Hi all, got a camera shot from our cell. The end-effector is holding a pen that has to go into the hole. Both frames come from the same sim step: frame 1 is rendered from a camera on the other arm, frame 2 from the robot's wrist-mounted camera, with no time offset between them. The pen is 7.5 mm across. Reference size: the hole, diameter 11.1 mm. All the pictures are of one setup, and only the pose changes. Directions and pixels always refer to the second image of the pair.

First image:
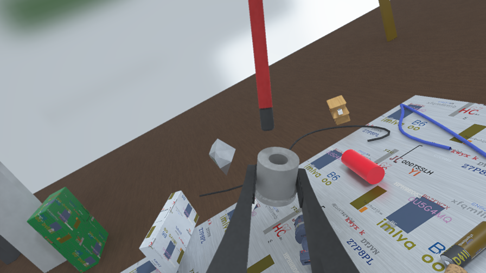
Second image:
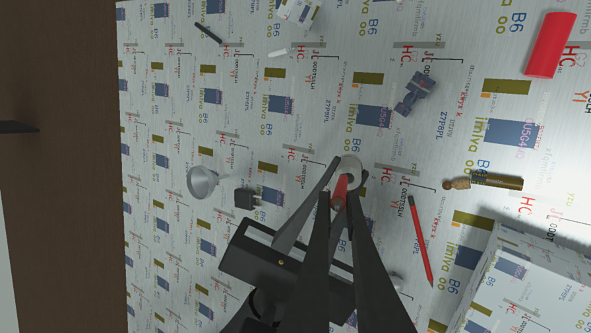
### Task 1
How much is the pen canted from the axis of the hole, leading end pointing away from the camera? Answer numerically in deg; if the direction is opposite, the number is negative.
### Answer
22

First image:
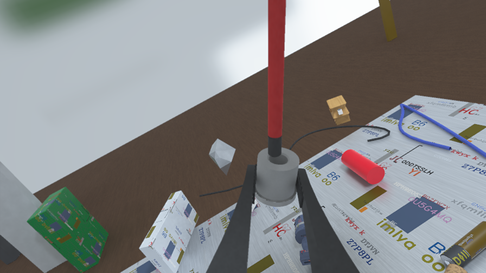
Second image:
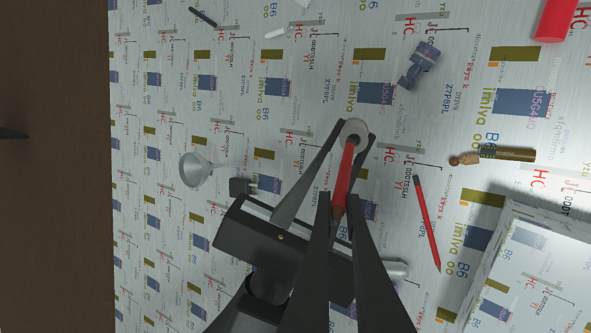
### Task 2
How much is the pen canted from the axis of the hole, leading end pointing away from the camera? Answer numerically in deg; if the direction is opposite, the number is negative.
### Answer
3

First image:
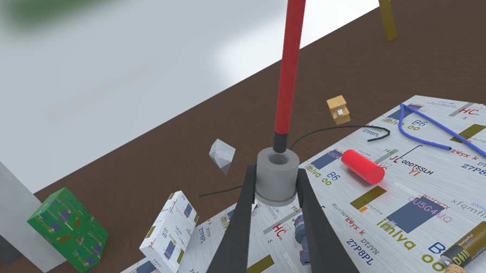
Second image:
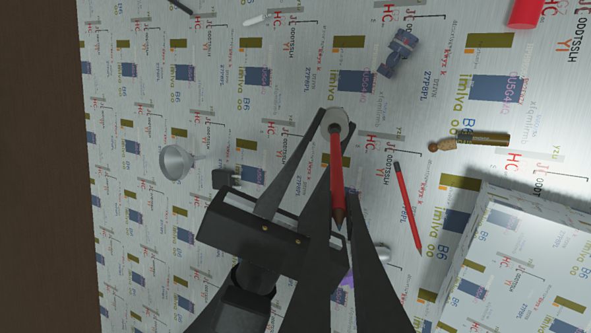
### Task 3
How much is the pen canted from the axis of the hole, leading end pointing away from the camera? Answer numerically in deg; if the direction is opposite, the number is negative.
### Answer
0

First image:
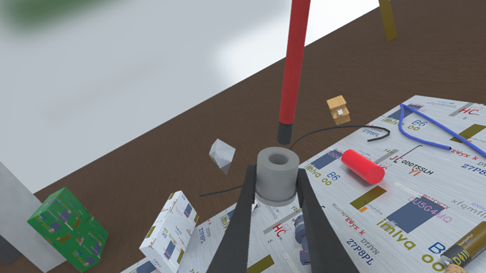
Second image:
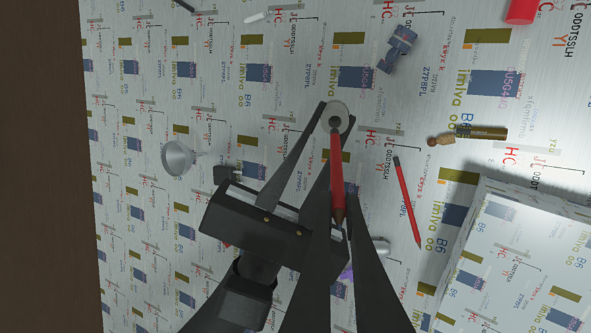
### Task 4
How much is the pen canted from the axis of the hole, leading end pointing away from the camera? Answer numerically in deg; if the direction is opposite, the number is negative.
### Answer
0

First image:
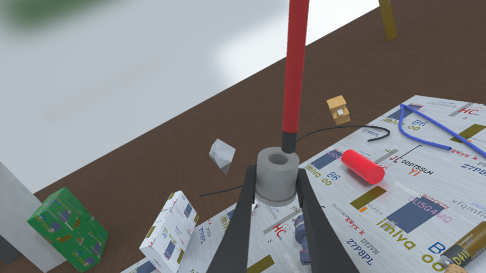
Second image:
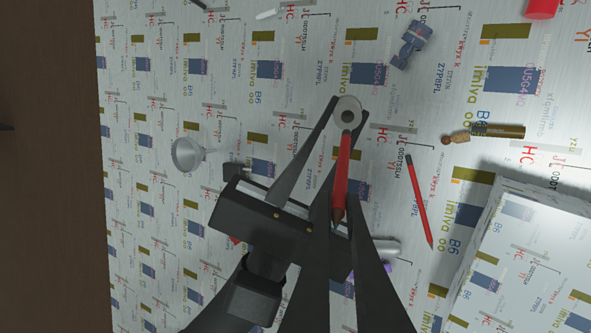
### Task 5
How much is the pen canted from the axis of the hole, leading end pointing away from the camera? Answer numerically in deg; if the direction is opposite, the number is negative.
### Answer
1
